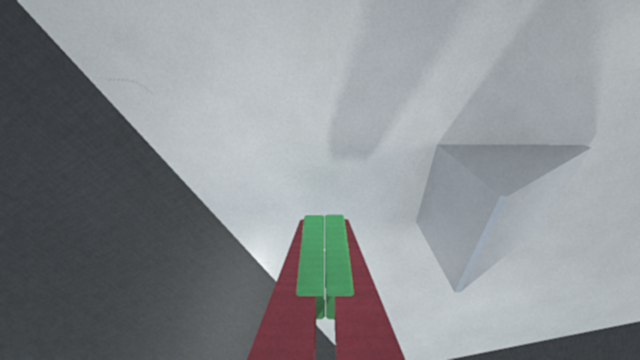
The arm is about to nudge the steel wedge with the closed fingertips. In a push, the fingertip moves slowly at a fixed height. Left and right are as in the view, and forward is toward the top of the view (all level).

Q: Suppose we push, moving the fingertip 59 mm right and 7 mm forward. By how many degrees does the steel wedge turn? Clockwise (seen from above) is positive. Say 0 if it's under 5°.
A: 0

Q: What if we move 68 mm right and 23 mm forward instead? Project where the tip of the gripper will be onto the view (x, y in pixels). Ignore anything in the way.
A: (517, 177)
